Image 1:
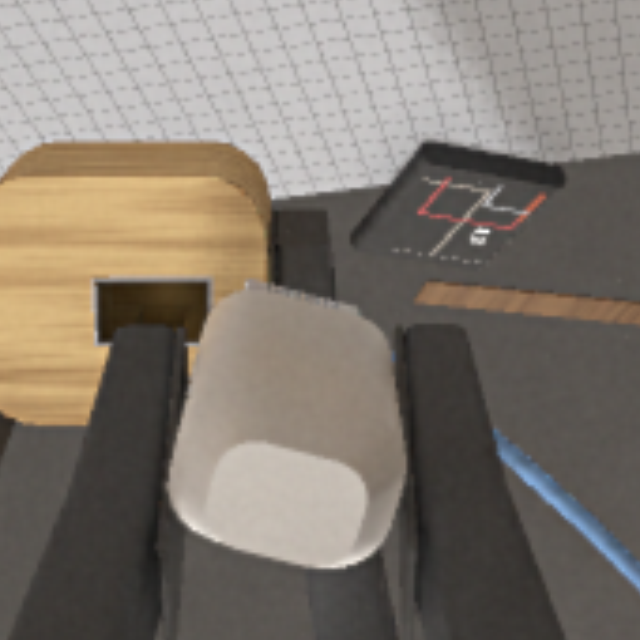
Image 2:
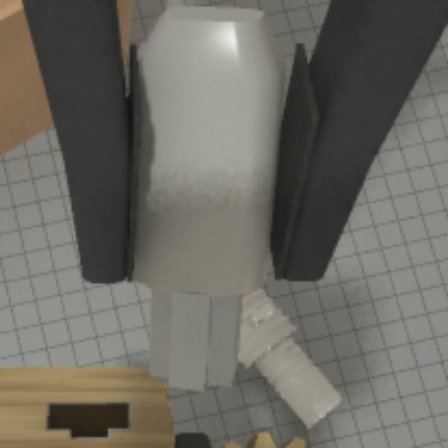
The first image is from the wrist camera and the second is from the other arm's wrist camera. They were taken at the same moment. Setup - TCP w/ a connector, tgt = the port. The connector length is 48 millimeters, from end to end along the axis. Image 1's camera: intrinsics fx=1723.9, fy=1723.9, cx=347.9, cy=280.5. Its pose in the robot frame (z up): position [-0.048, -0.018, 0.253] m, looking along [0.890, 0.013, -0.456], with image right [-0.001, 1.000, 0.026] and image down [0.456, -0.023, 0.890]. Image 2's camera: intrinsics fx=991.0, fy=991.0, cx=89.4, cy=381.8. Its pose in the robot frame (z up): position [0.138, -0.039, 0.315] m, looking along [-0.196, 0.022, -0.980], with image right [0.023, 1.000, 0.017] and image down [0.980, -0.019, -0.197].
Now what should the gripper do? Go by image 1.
Roll the connector 16° counterclockwise, as seen from its tail end. Move the connector 14.5 mm left and 3.7 mm away from the camera. Then slide it straight in.
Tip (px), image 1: (294, 322)
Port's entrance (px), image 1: (152, 311)
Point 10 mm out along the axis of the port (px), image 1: (143, 339)
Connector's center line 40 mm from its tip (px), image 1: (287, 464)
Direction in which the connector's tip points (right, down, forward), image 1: [-0.02, -0.26, 0.97]
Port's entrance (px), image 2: (89, 416)
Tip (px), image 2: (193, 371)
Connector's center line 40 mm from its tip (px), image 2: (209, 86)
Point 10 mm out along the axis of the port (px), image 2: (88, 355)
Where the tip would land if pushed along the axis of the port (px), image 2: (191, 412)
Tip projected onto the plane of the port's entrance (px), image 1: (294, 304)
